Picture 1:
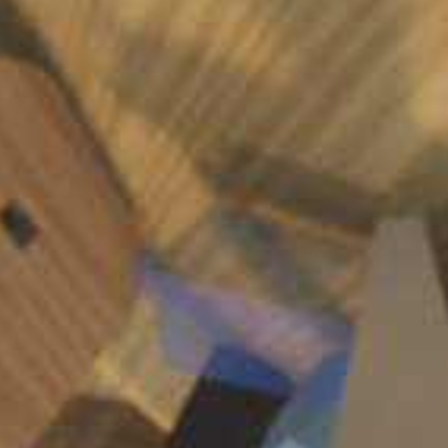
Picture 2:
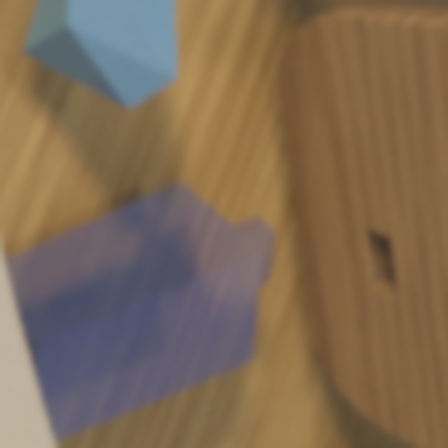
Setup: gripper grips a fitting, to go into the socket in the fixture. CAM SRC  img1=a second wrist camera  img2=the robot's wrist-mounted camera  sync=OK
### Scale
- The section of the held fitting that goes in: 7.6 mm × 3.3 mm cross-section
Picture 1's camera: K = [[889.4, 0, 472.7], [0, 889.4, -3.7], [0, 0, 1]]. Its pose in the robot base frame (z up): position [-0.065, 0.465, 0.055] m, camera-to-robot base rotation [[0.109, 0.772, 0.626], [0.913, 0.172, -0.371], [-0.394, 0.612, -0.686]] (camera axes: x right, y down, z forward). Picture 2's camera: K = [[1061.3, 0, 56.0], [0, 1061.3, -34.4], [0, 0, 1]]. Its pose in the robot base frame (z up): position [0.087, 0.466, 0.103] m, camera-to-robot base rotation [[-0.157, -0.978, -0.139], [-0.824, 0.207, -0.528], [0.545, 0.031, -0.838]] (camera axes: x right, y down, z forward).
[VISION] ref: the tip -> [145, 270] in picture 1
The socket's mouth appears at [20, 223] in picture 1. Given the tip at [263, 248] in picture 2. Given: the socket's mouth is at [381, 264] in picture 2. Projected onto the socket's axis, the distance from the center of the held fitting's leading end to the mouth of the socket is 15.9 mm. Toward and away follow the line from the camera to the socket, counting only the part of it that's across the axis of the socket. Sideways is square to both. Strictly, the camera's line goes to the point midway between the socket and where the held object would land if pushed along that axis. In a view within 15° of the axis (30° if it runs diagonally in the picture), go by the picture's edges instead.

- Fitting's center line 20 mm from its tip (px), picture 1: [275, 304]
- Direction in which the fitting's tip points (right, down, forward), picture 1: [-0.94, -0.12, 0.32]
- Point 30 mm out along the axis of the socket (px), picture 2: [198, 363]
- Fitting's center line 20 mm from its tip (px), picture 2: [121, 309]
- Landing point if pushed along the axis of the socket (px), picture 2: [355, 203]
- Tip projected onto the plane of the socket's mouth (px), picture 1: [58, 238]
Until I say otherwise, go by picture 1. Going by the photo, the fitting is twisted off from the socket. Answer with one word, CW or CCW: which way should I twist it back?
CCW
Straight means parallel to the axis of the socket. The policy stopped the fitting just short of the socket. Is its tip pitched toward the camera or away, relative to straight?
Its tip is pitched toward the camera.
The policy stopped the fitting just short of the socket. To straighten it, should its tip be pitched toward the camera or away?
Its tip should be pitched away from the camera.
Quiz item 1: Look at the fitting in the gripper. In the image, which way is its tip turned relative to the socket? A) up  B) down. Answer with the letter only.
B
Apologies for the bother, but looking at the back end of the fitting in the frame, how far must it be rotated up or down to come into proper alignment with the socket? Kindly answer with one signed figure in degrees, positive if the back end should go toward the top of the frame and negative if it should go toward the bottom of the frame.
-4°
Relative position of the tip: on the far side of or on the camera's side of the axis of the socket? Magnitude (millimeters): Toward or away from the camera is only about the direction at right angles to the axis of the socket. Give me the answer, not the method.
8 mm to the far side
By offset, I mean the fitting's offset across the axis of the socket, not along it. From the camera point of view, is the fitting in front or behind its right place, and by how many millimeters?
Behind, 8 mm
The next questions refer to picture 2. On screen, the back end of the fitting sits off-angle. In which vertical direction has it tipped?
Up
